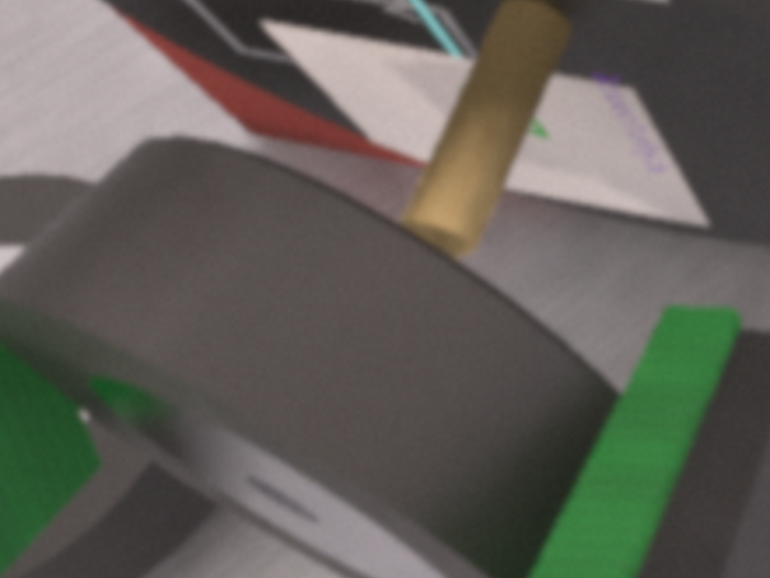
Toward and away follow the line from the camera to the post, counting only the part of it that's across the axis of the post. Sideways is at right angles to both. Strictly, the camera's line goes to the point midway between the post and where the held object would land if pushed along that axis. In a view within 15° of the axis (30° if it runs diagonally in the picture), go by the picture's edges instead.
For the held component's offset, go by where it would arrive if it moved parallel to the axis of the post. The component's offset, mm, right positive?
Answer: 2.0 mm
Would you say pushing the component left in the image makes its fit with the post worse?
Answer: No
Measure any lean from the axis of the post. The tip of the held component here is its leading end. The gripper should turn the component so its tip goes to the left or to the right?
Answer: So the tip goes to the left.
